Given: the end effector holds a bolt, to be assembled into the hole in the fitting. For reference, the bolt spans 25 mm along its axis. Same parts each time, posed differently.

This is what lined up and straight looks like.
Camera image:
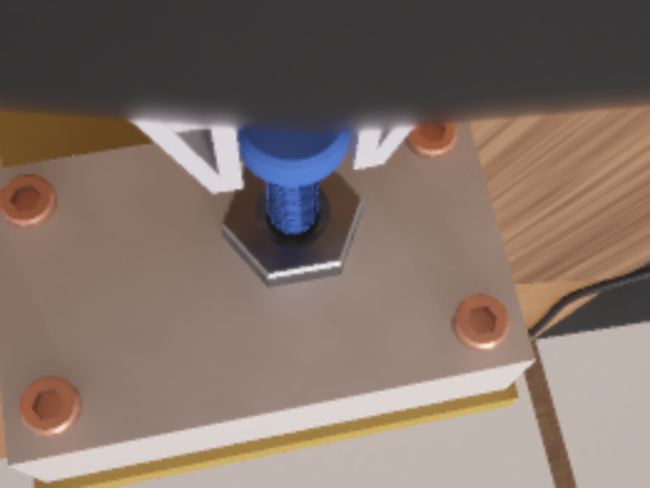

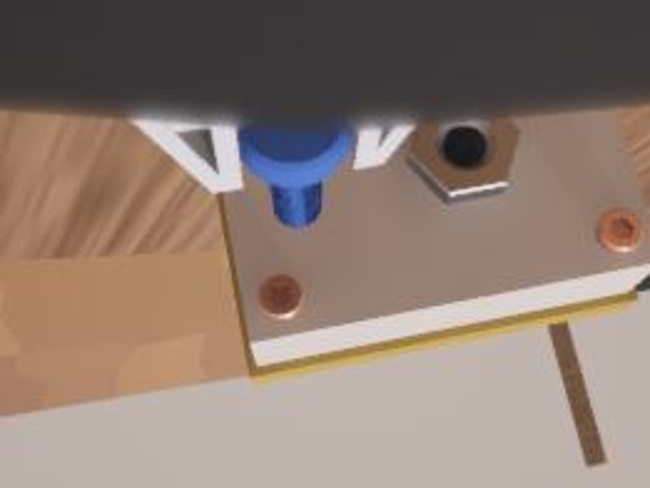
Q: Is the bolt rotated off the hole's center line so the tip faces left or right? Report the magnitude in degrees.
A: 0°

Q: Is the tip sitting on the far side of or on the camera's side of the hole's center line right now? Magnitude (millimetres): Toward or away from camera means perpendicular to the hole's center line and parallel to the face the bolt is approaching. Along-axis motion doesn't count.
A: Camera's side, 22.1 mm
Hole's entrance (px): (466, 142)
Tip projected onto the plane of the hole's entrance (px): (300, 258)
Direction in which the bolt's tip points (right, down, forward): [-0.03, 0.30, 0.95]

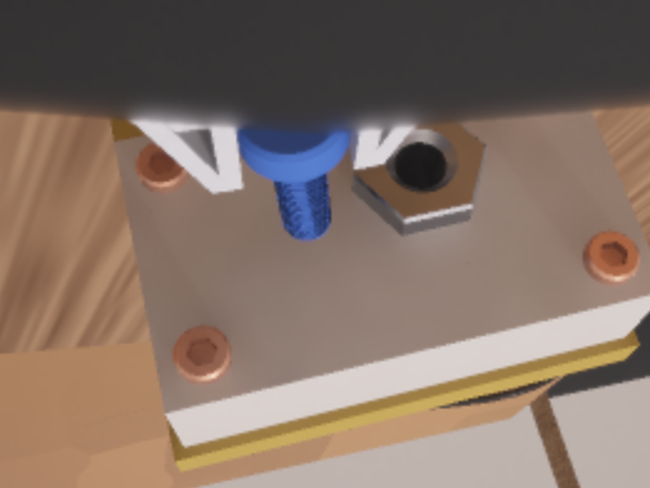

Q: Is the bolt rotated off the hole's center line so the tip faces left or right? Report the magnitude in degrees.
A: Right, 3°

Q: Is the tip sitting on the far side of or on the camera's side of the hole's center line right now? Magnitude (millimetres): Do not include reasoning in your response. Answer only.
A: Camera's side, 9.7 mm
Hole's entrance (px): (421, 160)
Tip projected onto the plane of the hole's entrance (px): (307, 220)
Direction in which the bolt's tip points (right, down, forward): [0.02, 0.39, 0.92]

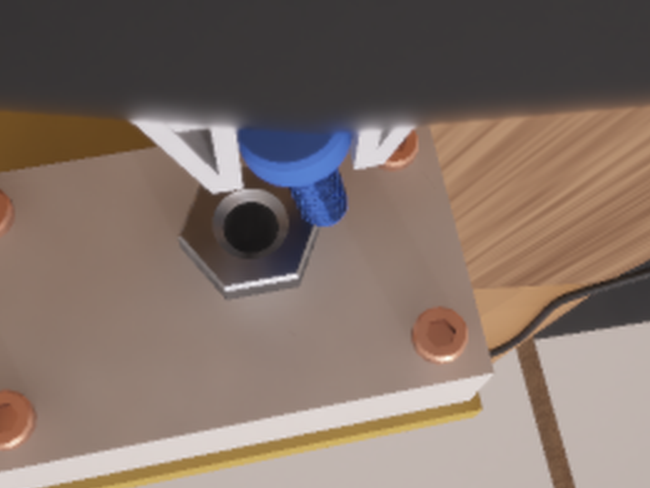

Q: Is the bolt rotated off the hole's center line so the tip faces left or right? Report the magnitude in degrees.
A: Right, 10°

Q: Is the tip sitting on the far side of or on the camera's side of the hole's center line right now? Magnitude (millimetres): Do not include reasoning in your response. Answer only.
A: Far side, 2.0 mm
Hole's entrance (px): (250, 223)
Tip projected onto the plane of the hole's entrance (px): (323, 206)
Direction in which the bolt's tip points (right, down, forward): [0.11, 0.30, 0.95]

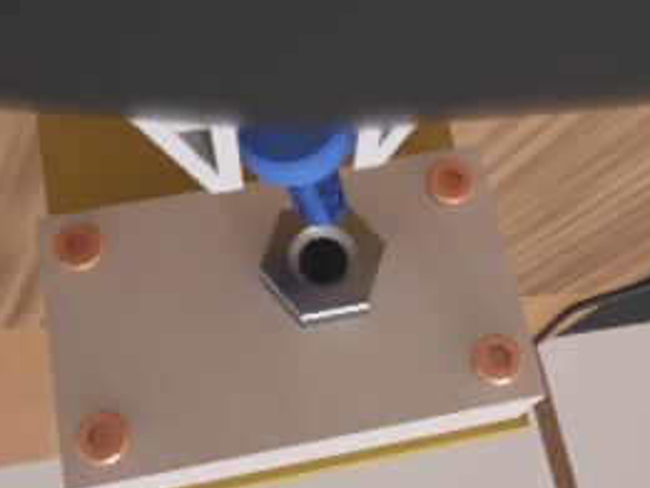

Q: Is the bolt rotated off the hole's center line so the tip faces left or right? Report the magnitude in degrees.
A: Right, 9°

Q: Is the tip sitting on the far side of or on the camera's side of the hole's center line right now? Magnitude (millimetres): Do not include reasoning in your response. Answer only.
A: Far side, 2.8 mm
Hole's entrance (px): (323, 257)
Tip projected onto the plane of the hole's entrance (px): (319, 237)
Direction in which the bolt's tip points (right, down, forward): [0.10, 0.29, 0.95]

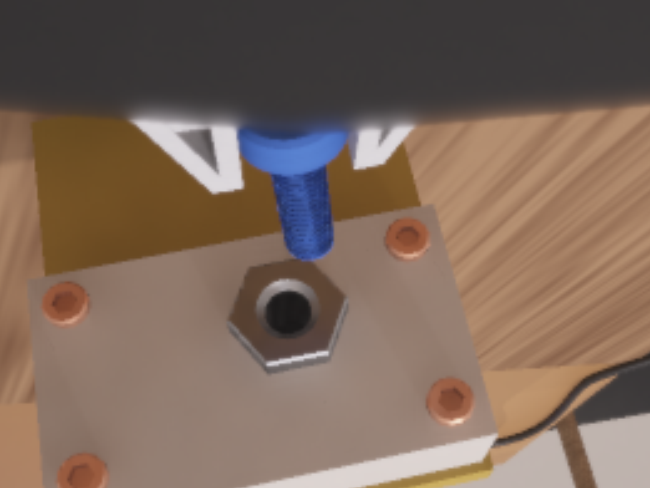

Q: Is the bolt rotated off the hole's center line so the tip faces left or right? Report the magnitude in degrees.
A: Right, 3°

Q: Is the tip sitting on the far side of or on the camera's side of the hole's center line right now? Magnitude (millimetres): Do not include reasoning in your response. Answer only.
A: Camera's side, 1.0 mm
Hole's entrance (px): (287, 308)
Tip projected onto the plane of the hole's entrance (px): (314, 312)
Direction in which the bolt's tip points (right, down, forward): [0.05, 0.53, 0.85]

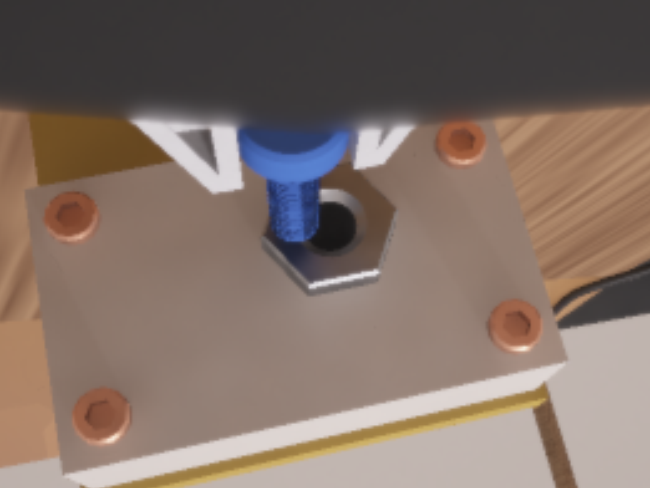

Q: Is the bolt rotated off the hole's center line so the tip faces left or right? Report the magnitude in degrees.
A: Right, 1°

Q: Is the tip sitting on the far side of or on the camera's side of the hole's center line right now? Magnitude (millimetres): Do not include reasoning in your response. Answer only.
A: Camera's side, 1.3 mm
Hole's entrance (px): (330, 222)
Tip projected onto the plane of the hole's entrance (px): (294, 230)
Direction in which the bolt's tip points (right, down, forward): [-0.04, 0.39, 0.92]
